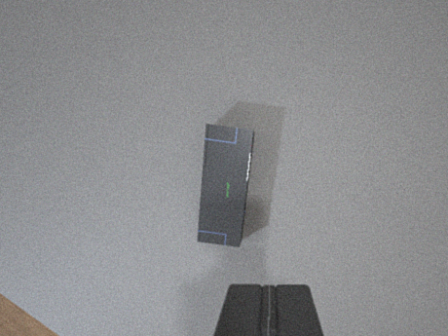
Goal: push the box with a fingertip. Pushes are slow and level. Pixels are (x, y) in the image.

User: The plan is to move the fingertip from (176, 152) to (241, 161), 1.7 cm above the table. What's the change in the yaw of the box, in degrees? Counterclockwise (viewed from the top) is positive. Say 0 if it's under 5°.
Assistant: -41
